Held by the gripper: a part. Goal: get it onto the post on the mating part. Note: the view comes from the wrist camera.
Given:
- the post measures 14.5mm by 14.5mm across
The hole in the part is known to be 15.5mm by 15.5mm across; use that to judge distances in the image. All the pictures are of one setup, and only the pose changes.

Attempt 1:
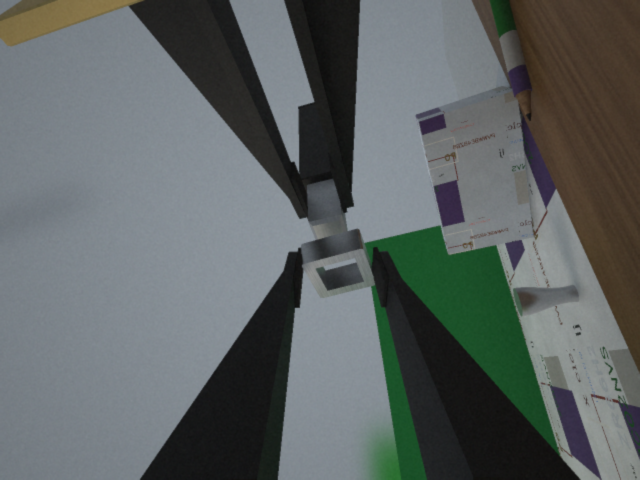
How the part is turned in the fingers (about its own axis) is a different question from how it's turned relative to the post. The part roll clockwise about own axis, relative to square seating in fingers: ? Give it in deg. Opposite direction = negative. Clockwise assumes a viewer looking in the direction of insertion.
-18
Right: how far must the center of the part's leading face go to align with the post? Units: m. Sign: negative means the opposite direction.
-0.0025
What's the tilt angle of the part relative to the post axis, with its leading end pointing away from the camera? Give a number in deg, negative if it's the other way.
0
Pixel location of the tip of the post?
(329, 232)
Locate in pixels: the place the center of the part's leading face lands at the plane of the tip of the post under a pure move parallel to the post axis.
(335, 234)
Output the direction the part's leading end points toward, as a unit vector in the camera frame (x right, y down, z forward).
[-0.08, -0.73, 0.68]
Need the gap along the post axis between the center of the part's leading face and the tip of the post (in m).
0.0117

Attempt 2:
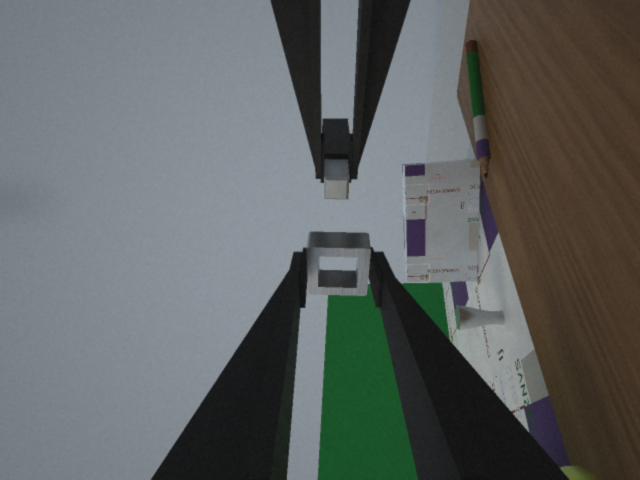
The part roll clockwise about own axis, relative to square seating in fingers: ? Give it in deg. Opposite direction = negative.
0
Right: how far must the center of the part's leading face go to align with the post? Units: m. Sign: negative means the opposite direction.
0.0000
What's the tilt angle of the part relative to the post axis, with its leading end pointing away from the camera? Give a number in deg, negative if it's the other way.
0
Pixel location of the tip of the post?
(336, 189)
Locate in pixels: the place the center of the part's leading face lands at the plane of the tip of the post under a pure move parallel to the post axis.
(336, 181)
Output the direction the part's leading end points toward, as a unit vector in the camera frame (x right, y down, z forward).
[0.04, -0.59, 0.81]
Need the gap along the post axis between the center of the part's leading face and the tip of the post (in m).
0.0686

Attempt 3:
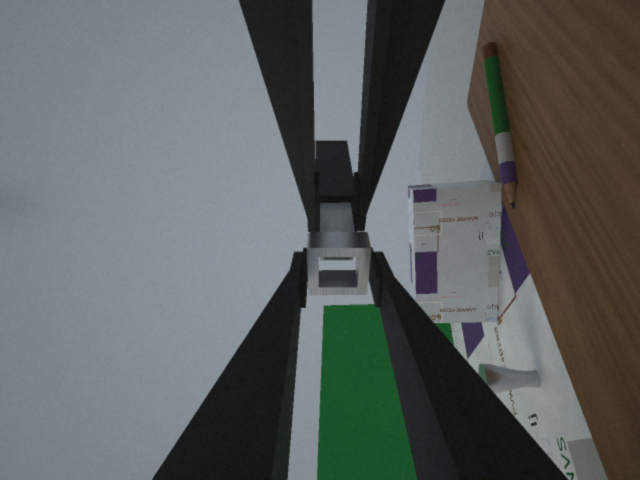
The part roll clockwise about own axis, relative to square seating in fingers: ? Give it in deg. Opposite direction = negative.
0
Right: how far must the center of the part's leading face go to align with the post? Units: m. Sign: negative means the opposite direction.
0.0000
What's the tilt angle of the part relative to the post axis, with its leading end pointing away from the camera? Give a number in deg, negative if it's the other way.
0
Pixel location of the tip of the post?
(337, 249)
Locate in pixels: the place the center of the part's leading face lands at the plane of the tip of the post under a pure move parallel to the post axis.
(337, 249)
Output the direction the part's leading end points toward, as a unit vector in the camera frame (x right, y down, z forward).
[-0.01, -0.59, 0.81]
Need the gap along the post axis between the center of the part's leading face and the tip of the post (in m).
0.0045

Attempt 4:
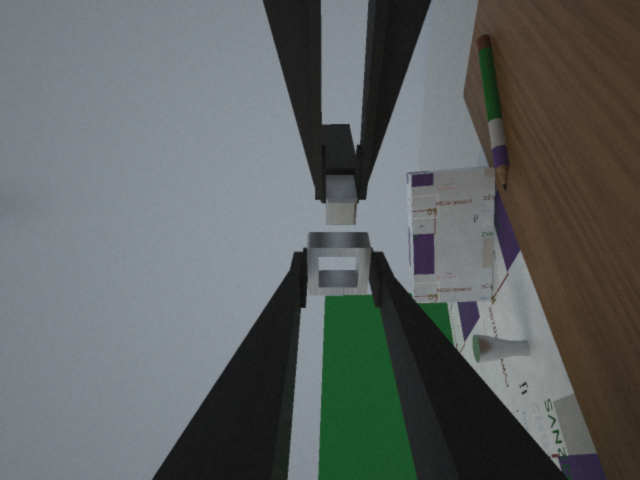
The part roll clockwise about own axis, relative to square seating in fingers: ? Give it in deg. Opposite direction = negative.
0
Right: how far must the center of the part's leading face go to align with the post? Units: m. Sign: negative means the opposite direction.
0.0032
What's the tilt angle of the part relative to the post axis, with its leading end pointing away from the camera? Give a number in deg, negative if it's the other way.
0
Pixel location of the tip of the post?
(341, 213)
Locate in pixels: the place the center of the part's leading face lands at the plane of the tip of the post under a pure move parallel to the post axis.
(335, 219)
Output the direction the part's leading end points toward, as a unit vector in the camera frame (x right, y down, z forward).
[-0.01, -0.59, 0.81]
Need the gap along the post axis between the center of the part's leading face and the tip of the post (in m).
0.0279

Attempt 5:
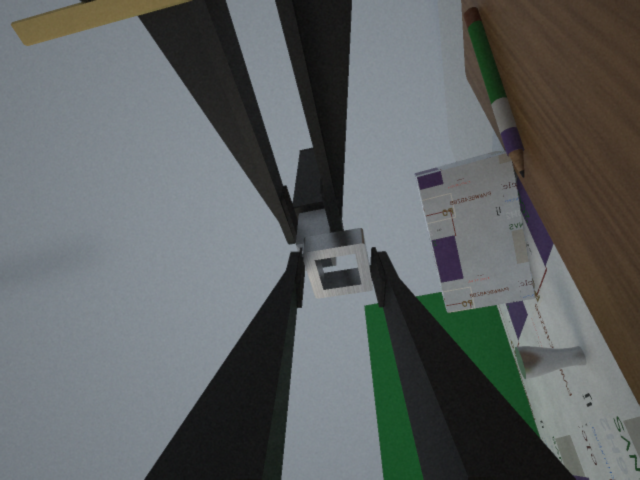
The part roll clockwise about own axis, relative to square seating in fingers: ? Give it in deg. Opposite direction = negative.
-12
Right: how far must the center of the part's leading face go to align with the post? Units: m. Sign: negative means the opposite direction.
-0.0091
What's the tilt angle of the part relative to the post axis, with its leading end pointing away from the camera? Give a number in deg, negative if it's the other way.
0
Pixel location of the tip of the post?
(316, 257)
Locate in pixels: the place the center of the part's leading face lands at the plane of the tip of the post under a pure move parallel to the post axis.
(338, 253)
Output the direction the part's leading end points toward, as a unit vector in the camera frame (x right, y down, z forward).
[0.02, -0.58, 0.81]
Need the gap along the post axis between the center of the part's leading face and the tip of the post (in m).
0.0017

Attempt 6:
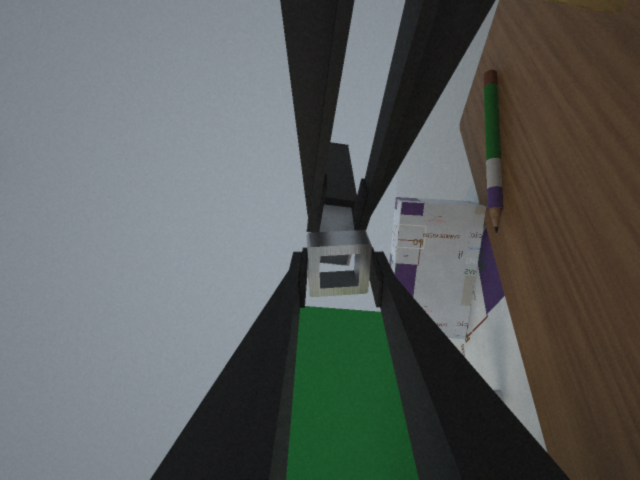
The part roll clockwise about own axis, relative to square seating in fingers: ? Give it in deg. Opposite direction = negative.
0
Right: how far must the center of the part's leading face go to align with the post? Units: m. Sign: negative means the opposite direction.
-0.0003
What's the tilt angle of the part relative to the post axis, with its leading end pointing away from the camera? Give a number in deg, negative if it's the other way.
3
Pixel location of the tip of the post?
(335, 253)
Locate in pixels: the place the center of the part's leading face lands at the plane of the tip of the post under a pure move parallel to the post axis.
(336, 253)
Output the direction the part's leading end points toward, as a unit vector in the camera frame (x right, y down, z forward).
[-0.10, -0.53, 0.84]
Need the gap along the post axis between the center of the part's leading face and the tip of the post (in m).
0.0019

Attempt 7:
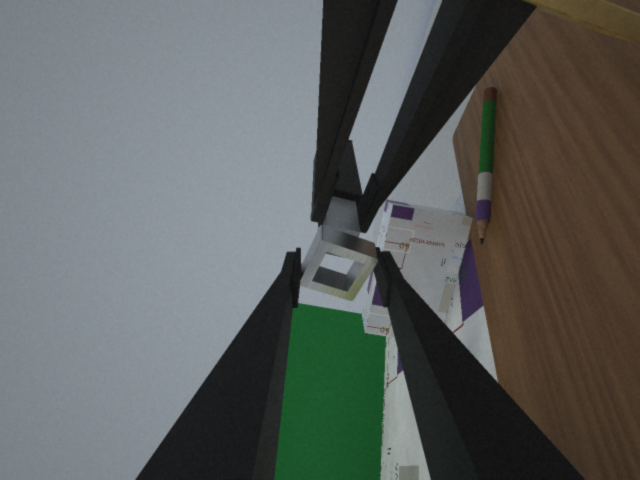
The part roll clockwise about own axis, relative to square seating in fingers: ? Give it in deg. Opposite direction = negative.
22
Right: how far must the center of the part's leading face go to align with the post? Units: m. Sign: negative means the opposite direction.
0.0010
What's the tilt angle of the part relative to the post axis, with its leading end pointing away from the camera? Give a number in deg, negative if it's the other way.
1
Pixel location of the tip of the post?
(338, 244)
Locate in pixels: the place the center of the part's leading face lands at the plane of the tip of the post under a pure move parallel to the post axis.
(336, 250)
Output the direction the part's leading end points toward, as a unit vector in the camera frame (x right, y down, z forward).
[0.00, -0.58, 0.81]
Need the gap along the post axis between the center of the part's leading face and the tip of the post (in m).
0.0037

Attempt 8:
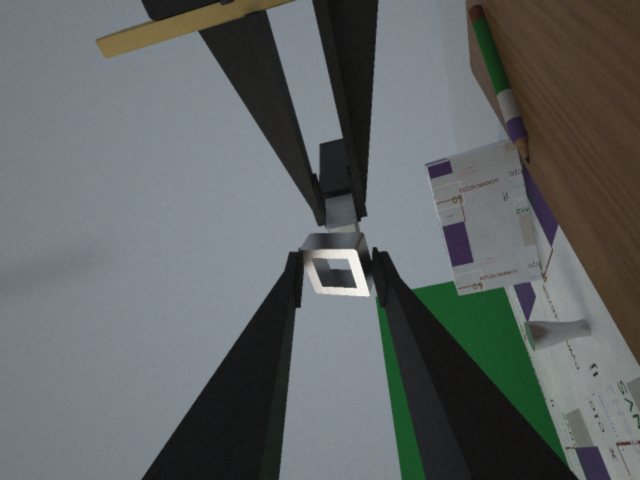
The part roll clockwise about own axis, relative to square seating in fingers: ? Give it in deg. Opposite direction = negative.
-17
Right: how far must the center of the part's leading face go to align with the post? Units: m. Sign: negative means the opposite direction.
0.0016
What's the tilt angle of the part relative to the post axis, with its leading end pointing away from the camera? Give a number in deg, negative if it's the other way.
-3
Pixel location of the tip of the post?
(344, 236)
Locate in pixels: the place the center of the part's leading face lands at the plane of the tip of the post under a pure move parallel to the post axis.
(340, 225)
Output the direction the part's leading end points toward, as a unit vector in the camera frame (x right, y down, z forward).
[0.34, -0.63, 0.70]
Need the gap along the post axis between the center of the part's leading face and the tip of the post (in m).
0.0225
